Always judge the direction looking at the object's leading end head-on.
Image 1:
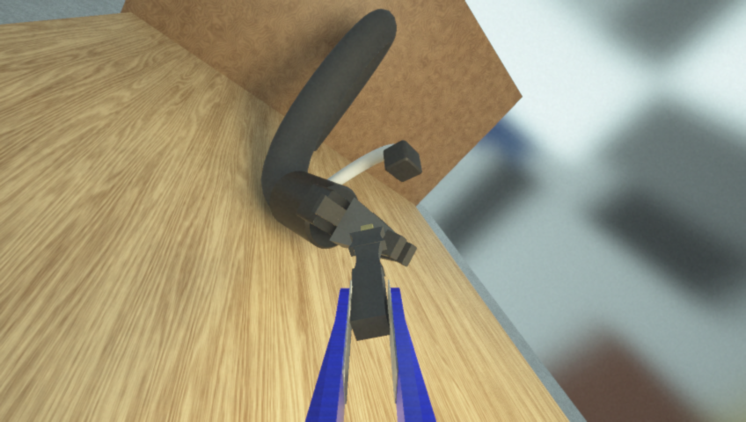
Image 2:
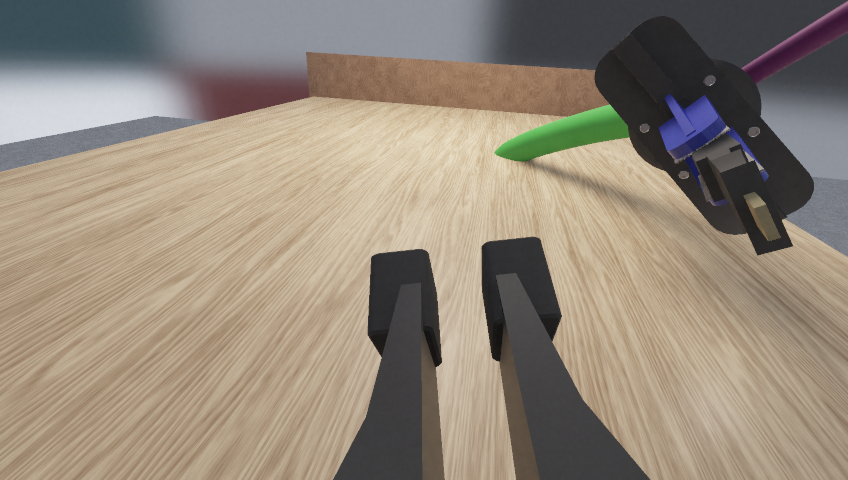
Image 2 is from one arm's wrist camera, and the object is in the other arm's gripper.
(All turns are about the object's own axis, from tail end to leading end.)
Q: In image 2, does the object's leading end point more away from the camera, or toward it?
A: Toward

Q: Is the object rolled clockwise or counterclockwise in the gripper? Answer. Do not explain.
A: Clockwise
